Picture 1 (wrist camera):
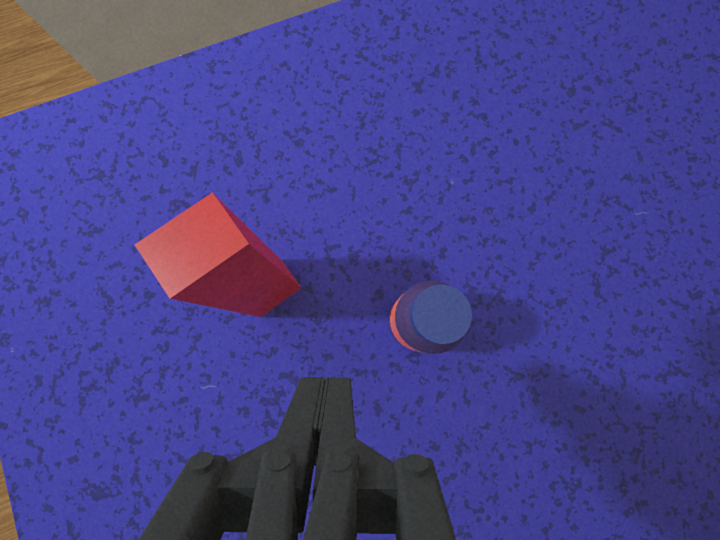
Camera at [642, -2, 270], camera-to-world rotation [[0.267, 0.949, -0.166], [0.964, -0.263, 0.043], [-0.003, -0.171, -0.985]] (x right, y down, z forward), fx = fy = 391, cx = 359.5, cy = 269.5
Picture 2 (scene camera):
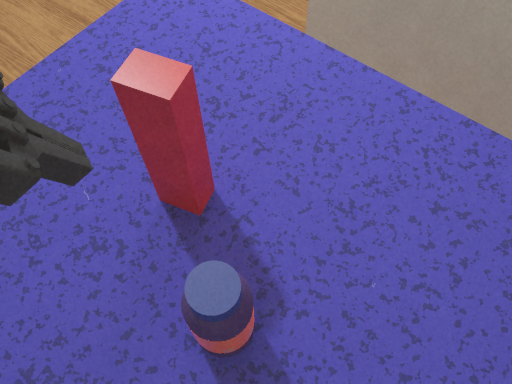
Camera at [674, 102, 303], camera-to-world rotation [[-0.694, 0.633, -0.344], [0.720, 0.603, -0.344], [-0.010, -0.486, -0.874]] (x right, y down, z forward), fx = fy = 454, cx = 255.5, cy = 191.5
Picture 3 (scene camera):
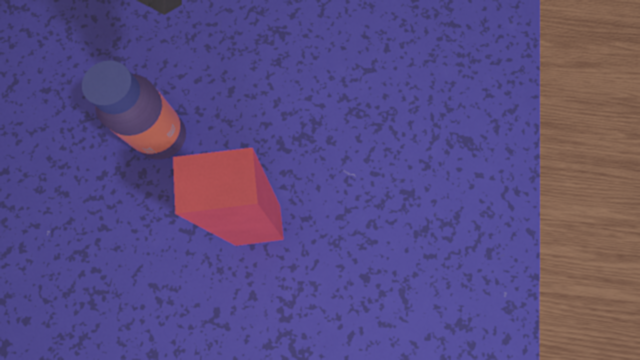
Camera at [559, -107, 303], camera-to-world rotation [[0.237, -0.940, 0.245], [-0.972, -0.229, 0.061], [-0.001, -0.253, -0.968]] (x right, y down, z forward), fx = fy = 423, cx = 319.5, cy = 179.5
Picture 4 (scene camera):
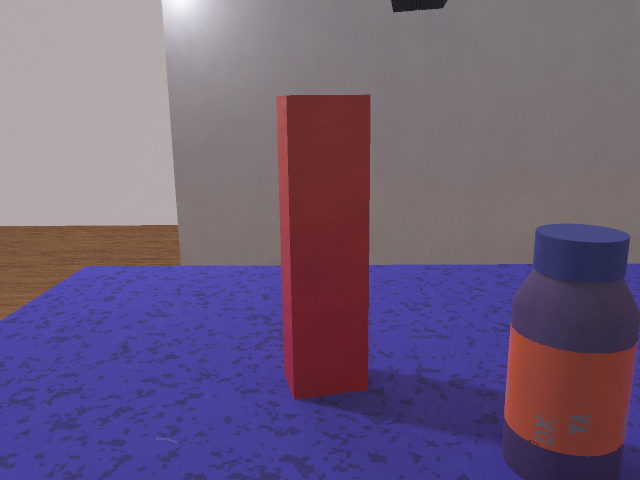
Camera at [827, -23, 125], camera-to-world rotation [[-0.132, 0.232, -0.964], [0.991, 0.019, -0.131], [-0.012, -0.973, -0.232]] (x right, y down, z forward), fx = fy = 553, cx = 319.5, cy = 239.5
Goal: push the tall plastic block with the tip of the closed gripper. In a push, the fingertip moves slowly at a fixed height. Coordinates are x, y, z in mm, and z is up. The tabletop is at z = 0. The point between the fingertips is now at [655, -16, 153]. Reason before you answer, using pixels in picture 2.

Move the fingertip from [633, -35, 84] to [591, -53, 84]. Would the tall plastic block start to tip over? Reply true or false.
Center of mass: [173, 145]
Path: [132, 188] to [168, 125]
The push is 84 mm up, and the edge of the base is 12 mm past the center of mass.
Tipping takes table friction over about 0.1, and most tables have more.
Answer: true
